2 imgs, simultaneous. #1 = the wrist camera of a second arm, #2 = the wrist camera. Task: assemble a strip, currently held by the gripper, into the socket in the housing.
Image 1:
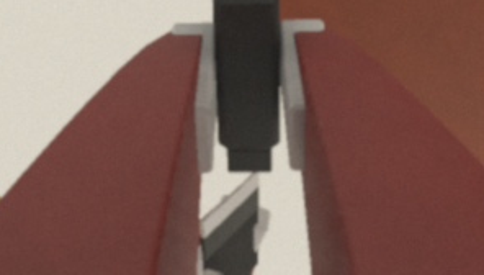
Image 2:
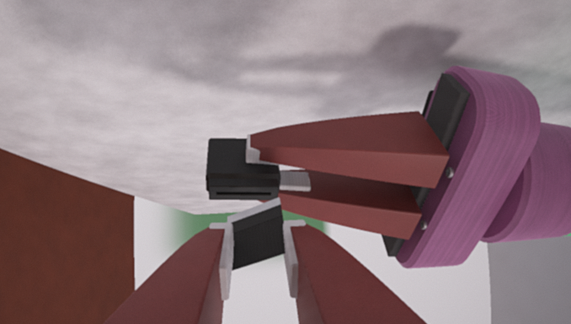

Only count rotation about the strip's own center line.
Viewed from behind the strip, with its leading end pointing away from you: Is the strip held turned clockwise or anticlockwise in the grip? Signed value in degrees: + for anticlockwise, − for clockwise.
23

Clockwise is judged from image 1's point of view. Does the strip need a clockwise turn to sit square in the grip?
No

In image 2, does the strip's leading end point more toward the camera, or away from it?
Away

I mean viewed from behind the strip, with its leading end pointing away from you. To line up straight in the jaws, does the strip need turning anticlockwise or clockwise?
Clockwise
